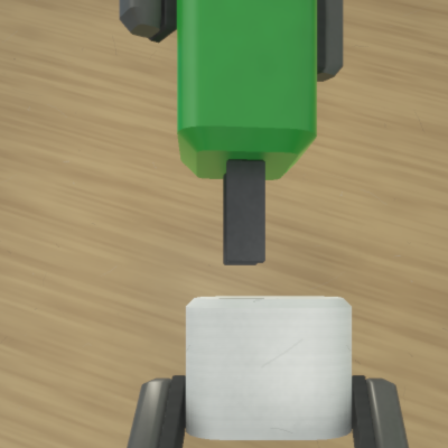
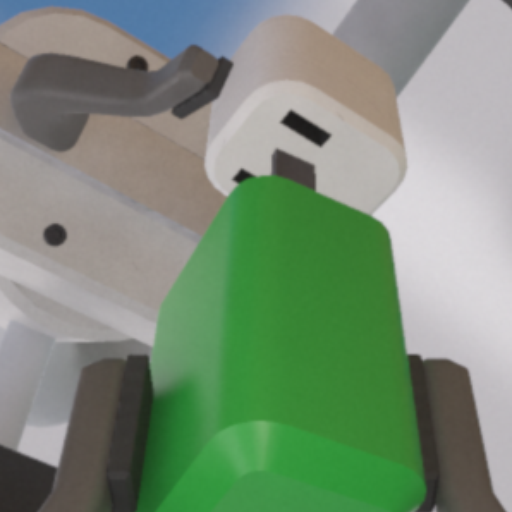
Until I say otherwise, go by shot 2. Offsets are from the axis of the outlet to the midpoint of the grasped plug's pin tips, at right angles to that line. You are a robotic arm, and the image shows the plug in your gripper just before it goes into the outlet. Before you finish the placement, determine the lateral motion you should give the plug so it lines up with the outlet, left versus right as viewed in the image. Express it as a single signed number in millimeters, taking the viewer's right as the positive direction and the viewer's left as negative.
+1 mm
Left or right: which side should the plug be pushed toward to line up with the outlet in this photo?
right
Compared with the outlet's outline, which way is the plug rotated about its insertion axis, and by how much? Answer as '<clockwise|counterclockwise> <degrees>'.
counterclockwise 8
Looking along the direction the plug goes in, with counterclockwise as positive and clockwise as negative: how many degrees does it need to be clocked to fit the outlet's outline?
-8°
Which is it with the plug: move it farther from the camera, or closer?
Move it closer to the camera, 2 mm.
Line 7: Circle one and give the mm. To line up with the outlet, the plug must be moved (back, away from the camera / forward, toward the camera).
Forward, toward the camera, 2 mm
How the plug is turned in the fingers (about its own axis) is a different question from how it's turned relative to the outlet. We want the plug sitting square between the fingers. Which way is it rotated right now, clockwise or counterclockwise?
Right now it's rotated clockwise, by 28°.
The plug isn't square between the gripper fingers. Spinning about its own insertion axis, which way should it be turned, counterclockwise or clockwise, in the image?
counterclockwise
